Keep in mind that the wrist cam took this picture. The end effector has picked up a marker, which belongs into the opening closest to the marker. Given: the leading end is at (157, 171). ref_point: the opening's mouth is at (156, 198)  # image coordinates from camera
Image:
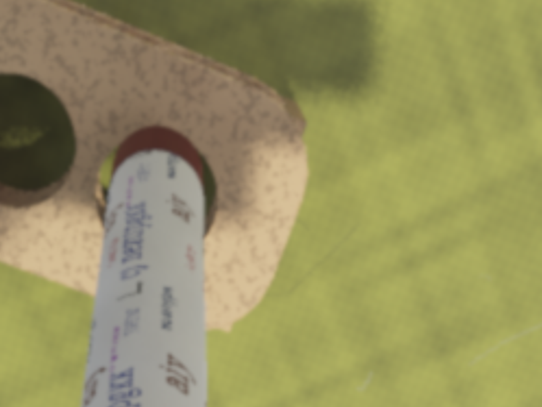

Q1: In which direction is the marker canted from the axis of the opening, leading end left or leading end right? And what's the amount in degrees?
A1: 0°

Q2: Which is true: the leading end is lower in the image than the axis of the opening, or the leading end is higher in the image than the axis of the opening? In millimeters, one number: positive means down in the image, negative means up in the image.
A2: -4.8
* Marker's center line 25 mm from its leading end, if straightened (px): (154, 200)

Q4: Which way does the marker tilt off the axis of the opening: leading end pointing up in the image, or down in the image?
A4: Up

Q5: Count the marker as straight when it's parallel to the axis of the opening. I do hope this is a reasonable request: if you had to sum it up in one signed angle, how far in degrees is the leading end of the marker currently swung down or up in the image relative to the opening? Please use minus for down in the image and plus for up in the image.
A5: +8°
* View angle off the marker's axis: 18°
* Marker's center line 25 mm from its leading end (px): (154, 226)
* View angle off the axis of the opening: 10°
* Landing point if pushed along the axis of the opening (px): (157, 167)

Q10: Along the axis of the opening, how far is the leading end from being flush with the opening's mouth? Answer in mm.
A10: Unclear from nearly end-on: probably 0 to 11 mm. A side view would help.
